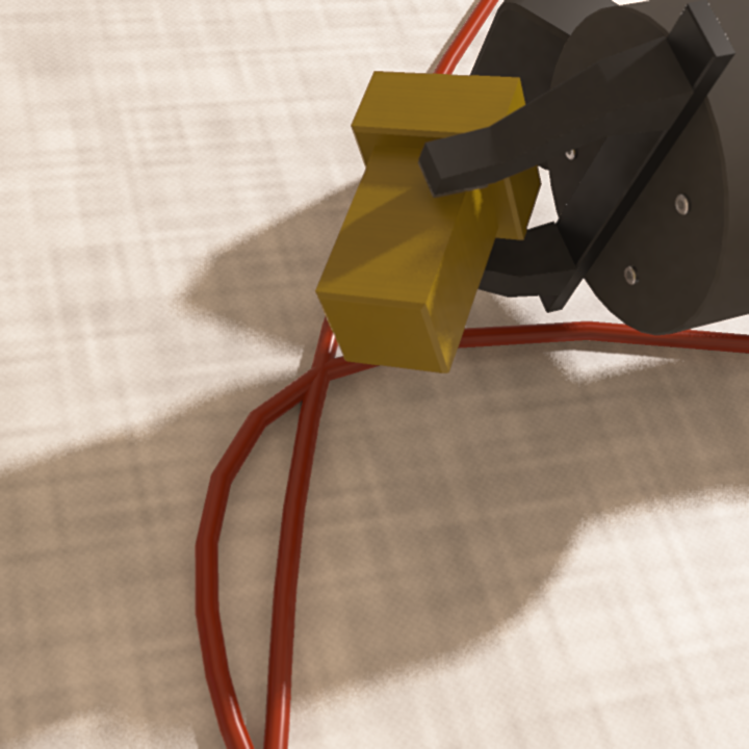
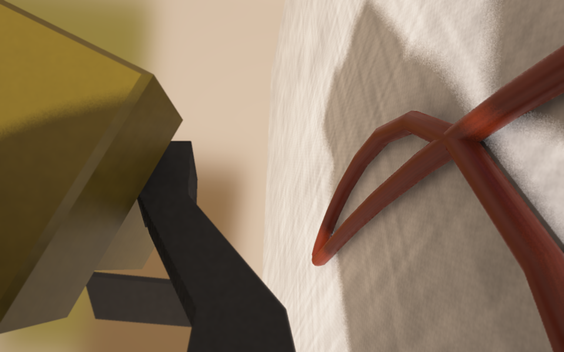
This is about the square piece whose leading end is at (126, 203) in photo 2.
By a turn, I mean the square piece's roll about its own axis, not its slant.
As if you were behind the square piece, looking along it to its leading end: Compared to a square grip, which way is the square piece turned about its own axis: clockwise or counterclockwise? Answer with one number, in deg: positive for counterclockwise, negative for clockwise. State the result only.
-27.1
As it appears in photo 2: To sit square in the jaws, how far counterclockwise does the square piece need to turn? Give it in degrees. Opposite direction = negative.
27.1
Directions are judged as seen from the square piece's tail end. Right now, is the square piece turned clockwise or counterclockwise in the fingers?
clockwise
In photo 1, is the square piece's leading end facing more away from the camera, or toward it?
toward
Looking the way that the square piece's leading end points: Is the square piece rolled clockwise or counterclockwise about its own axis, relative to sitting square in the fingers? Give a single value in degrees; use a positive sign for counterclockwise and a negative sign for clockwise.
-27.1
